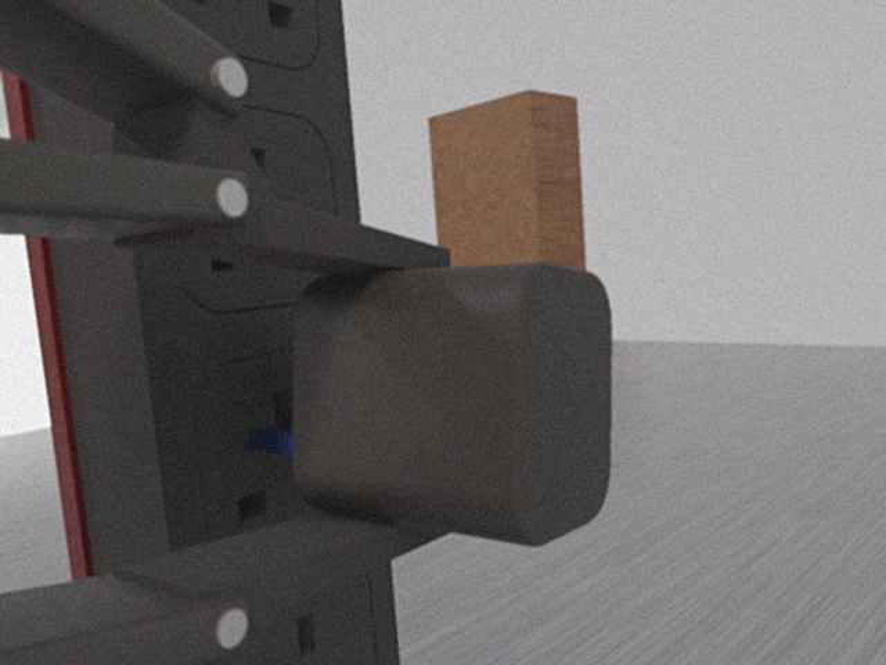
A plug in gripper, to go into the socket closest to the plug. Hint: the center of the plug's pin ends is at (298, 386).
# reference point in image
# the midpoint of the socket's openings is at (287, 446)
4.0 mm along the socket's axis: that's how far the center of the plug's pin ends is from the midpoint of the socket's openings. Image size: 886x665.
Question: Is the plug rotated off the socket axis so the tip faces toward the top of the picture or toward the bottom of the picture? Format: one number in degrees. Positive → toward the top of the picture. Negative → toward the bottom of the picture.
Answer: +1
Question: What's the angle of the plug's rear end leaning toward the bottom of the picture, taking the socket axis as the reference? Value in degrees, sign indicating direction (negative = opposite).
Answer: +1
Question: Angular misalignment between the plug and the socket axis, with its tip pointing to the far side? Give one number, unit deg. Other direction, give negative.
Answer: +1
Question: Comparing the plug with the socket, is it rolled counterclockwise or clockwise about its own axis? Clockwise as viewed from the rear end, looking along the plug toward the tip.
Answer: Clockwise
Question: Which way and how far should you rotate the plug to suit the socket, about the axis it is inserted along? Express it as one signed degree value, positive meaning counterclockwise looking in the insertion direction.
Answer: +8°
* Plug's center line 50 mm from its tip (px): (511, 397)
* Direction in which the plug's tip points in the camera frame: [-0.83, -0.01, 0.56]
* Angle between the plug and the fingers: 89°
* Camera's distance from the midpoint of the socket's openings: 16.2 cm
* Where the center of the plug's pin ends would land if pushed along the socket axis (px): (284, 386)
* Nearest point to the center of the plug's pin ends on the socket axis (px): (301, 447)
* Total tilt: 1°
